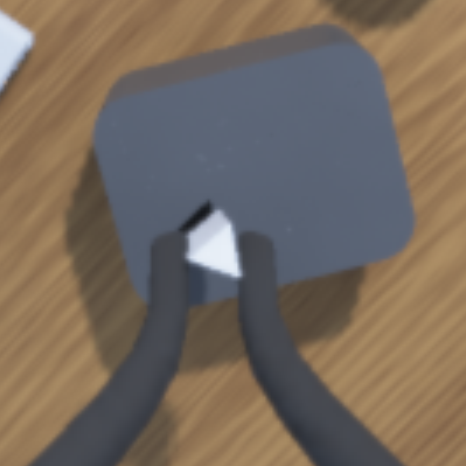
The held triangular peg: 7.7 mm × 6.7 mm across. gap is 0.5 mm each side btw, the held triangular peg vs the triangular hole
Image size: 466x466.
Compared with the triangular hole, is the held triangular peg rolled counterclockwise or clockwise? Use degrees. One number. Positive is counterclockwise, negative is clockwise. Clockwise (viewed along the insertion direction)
-4
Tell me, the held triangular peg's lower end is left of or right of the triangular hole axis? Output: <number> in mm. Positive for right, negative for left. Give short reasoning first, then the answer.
Leading end at (209, 234), triangular hole at (201, 228)
Gap along the axis ≈ 11.6 mm
Pushed straight in, it lands at (209, 216)
Its miss has a component of 7.9 px right
Scale that way ≈ 5.76 px/mm
Offset = 7.9 / 5.76 = 1.4 mm
Answer: 1.4
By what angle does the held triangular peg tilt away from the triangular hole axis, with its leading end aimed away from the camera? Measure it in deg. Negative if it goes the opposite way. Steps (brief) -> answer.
If it were straight, the held triangular peg would be seen about 16° from end-on
It's seen about 6° from end-on
Its back end leans 16 - 6 = 10° closer to the camera, so its leading end points farther from the camera
Answer: 10
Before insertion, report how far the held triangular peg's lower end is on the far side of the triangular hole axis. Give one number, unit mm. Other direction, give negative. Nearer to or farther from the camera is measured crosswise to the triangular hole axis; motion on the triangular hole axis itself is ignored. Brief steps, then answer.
Leading end at (209, 234), triangular hole at (201, 228)
Gap along the axis ≈ 11.6 mm
Pushed straight in, it lands at (209, 216)
Its miss has a component of 11.9 px closer to the camera
Scale that way ≈ 5.58 px/mm
Offset = 11.9 / 5.58 = 2.1 mm
Answer: -2.1
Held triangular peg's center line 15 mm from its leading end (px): (214, 243)
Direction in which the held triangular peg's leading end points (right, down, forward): [-0.04, 0.01, 1.00]
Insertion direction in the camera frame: [0.00, -0.18, 0.98]
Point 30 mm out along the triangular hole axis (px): (201, 282)
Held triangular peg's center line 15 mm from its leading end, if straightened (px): (210, 261)
